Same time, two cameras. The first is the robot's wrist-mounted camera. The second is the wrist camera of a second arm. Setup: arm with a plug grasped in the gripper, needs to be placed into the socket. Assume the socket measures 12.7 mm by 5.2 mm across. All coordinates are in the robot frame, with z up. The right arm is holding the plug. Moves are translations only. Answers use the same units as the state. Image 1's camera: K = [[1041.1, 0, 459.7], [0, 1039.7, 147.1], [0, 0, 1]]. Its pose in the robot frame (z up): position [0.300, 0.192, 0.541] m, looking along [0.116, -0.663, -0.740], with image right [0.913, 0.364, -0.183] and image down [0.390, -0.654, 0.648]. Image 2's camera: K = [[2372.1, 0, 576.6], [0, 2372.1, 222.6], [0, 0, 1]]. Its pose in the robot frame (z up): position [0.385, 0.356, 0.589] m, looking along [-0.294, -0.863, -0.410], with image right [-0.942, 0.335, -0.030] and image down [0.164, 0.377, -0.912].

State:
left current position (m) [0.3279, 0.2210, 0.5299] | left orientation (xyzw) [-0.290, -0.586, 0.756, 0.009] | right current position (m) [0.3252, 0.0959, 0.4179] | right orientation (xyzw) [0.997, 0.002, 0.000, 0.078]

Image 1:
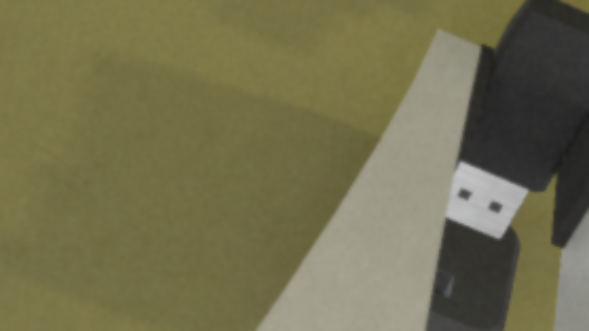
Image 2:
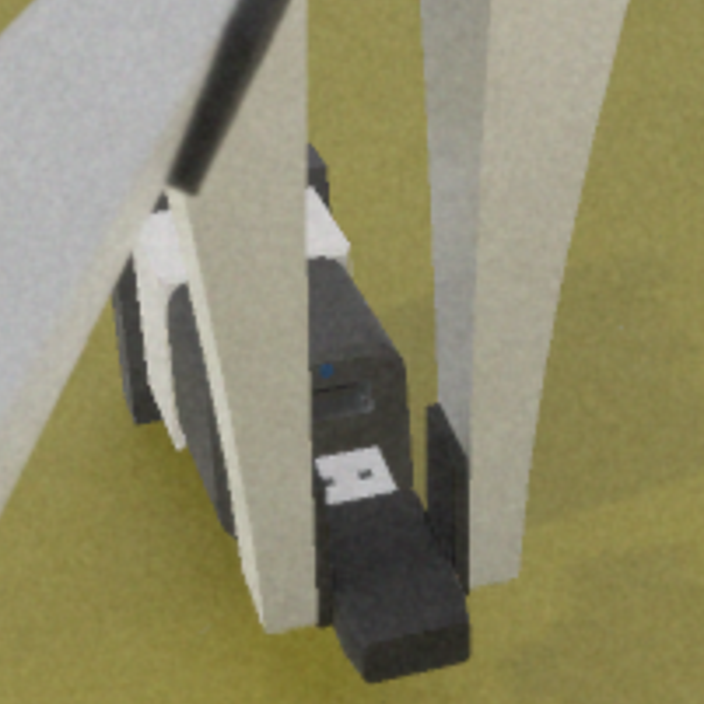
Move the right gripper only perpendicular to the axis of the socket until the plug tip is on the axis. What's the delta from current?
[-0.0029, 0.0000, 0.0018]
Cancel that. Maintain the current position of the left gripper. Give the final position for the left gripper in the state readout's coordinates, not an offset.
[0.3279, 0.2210, 0.5299]
